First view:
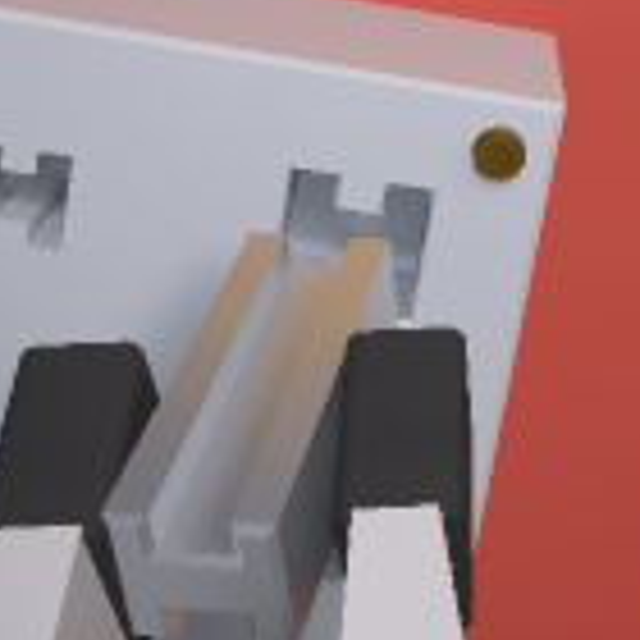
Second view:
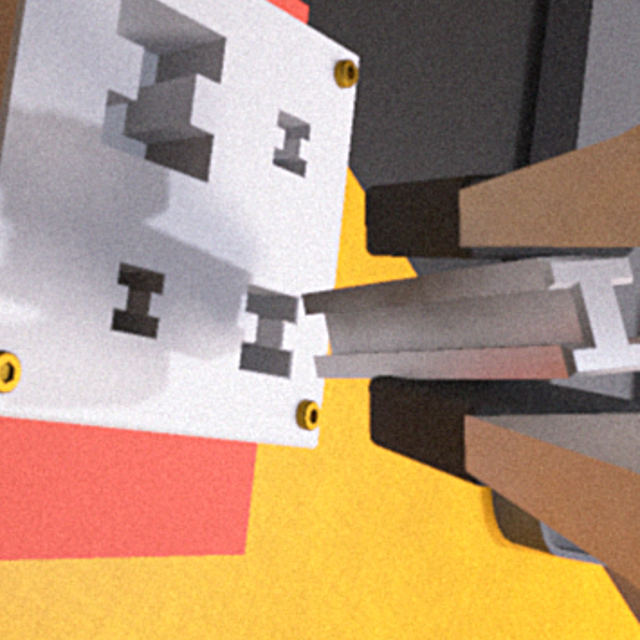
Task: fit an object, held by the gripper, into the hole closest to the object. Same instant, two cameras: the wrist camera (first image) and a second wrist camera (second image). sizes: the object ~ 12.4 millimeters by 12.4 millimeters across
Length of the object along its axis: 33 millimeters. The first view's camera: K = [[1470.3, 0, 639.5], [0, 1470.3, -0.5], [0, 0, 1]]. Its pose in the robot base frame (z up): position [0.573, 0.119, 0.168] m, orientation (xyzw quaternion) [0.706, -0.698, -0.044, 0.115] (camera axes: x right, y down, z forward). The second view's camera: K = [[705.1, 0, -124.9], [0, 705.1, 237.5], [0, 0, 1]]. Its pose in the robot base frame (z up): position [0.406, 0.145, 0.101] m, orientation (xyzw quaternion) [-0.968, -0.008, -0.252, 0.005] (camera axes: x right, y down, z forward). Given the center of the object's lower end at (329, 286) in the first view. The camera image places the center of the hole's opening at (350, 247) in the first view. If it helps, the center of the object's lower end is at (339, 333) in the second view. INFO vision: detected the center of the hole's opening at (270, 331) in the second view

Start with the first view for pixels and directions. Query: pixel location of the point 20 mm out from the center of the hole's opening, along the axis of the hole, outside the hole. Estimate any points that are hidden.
(328, 341)

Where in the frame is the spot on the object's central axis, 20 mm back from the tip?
(256, 454)

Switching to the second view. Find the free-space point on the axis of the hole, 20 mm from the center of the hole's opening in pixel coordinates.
(413, 348)

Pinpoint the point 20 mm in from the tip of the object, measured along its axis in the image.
(479, 322)

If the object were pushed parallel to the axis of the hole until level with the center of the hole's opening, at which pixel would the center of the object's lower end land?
(272, 325)

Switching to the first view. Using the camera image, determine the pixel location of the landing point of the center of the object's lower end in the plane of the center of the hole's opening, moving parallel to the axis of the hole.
(340, 242)

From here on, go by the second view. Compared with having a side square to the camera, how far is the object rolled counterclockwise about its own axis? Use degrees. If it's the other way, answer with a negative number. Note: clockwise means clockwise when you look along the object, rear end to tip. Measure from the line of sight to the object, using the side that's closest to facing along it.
0

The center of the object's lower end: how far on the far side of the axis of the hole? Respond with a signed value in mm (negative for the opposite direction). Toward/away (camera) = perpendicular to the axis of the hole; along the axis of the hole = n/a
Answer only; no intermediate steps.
0

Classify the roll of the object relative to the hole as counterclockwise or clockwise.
counterclockwise

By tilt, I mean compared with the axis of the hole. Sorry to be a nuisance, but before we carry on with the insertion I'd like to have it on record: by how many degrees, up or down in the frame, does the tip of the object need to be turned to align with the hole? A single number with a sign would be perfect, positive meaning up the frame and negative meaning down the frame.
+9°

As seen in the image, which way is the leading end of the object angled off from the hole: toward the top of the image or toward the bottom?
bottom

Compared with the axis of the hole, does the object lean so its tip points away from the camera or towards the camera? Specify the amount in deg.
17° away

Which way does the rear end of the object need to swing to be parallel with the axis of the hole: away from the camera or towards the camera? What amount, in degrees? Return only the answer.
17° away

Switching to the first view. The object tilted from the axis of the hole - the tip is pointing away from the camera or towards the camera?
towards

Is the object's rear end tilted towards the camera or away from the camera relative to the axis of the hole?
away
